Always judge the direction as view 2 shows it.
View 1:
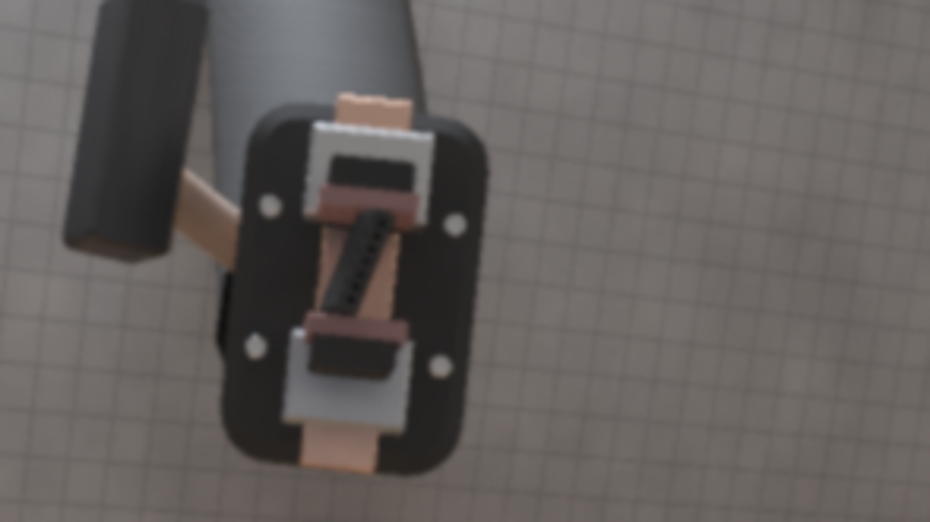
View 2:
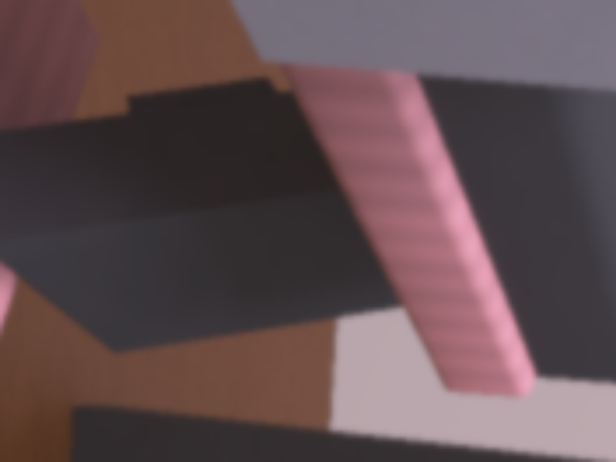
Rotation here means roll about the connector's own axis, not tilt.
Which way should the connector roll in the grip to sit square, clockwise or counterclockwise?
clockwise
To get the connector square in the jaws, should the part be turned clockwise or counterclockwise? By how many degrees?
clockwise, 16 deg
